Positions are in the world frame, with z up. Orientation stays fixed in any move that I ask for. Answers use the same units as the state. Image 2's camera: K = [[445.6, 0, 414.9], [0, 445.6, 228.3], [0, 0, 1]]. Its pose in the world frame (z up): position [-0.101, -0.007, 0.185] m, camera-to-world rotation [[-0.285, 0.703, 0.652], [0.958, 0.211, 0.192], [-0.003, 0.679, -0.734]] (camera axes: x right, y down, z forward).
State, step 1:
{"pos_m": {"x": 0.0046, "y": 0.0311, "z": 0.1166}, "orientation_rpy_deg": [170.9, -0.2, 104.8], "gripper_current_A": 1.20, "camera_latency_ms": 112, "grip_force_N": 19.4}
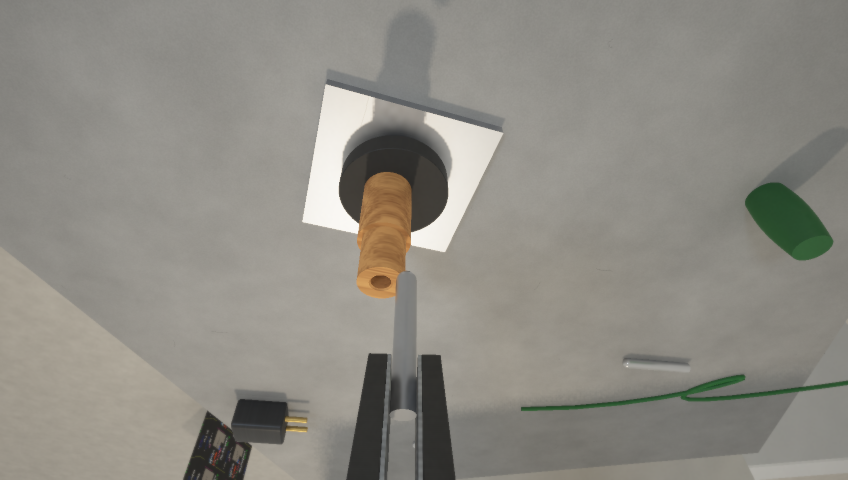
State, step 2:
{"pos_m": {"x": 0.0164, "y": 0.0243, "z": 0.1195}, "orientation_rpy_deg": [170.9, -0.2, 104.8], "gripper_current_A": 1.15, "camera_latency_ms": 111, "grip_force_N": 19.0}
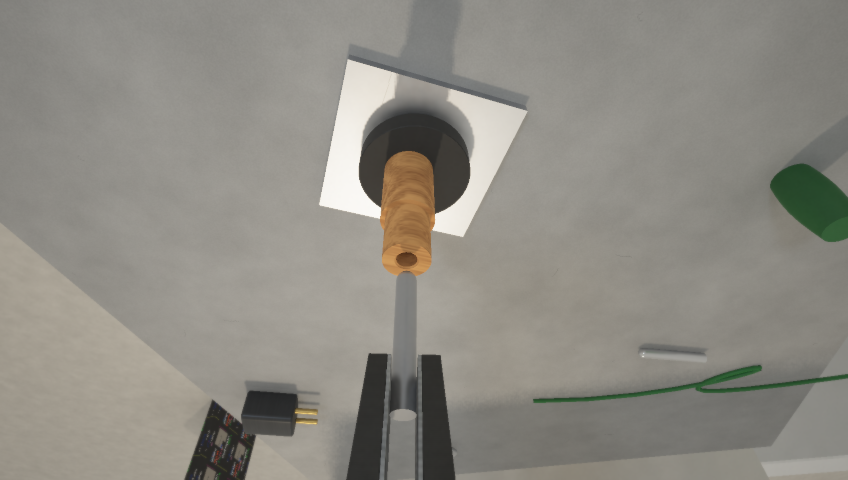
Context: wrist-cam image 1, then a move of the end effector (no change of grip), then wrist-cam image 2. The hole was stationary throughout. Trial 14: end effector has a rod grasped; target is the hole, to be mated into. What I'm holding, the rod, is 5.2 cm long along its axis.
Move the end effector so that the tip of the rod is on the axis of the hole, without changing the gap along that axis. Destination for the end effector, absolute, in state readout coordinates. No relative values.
{"x": 0.0164, "y": 0.0242, "z": 0.1195}
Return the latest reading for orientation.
[170.9, -0.2, 104.8]
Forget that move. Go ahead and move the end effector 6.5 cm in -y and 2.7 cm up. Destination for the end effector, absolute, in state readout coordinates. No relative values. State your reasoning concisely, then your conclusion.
Now at {"x": 0.0164, "y": 0.0243, "z": 0.1195}
Move by {"x": 0.0000, "y": -0.0650, "z": 0.0270}
x: 0.0164 + 0.0000 = 0.0164
y: 0.0243 - 0.0650 = -0.0407
z: 0.1195 + 0.0270 = 0.1465
Answer: {"x": 0.0164, "y": -0.0407, "z": 0.1465}
